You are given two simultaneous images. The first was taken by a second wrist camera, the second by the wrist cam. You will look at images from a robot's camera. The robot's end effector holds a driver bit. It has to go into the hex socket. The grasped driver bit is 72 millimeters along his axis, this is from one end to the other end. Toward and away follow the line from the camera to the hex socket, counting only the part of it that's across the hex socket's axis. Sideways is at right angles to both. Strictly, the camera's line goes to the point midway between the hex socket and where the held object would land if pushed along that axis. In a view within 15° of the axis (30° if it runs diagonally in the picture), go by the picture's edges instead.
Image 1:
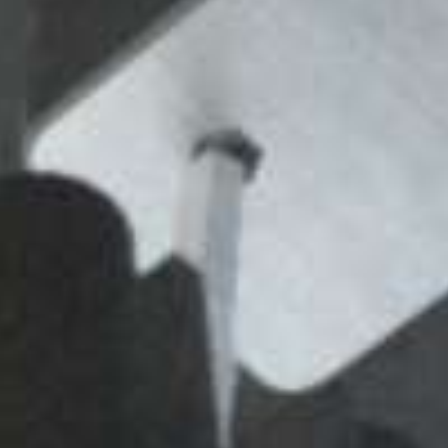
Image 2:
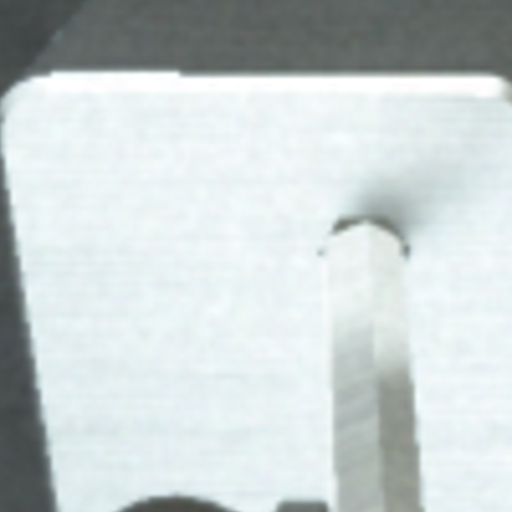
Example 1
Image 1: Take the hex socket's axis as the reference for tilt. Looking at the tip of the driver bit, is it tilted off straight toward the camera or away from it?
Away
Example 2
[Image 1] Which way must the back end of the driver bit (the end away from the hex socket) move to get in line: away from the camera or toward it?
Away from the camera
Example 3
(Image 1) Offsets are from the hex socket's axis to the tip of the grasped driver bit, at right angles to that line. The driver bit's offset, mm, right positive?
-1 mm
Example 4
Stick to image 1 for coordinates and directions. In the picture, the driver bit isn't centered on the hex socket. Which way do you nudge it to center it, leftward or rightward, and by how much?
Rightward, 1 mm
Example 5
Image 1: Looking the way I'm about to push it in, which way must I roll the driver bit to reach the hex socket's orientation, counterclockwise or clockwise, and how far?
Clockwise, 19°.
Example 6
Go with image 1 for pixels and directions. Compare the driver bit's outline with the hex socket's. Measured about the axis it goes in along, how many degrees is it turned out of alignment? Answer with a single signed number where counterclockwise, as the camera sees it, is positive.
+19 degrees
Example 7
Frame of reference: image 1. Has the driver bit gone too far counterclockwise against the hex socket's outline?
Yes
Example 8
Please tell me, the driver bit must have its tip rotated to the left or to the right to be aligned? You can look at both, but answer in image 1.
To the left.
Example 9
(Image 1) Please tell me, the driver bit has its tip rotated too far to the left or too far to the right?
Too far to the right.
